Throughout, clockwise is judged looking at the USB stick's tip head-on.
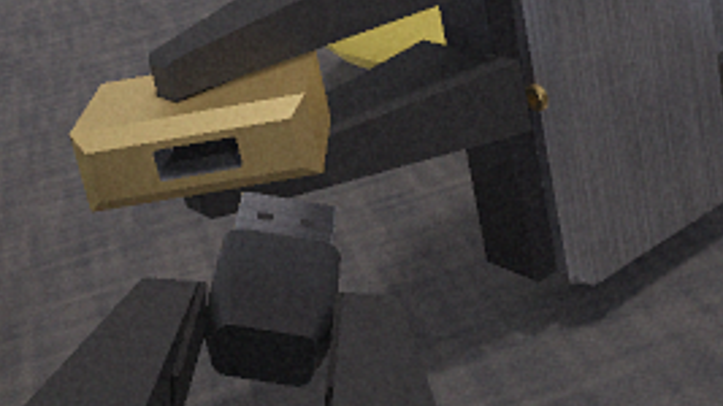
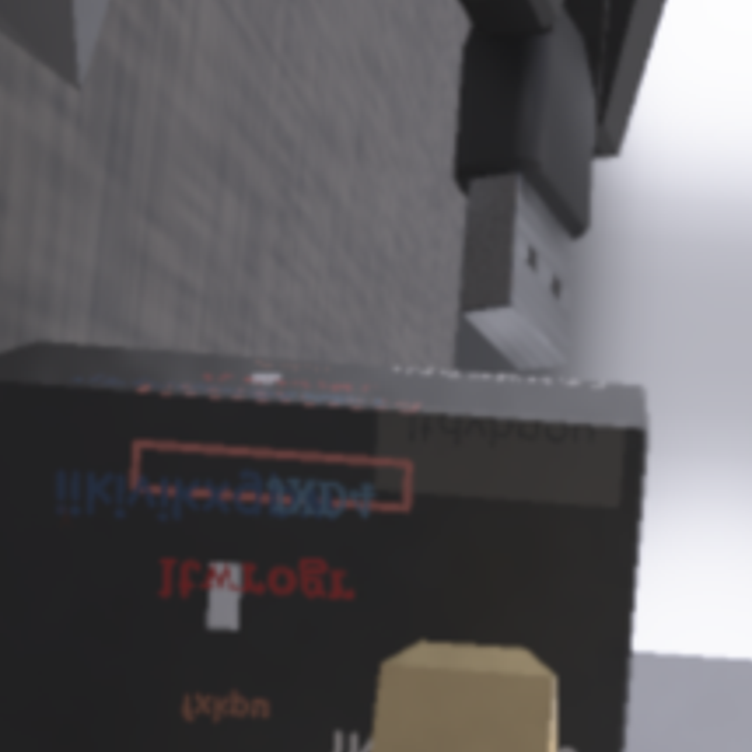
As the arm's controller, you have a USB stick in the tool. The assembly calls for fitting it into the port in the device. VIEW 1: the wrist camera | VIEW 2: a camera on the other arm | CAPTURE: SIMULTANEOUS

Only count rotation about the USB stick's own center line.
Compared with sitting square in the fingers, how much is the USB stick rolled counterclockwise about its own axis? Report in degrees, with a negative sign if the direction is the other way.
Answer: 6
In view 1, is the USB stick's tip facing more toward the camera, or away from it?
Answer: Away
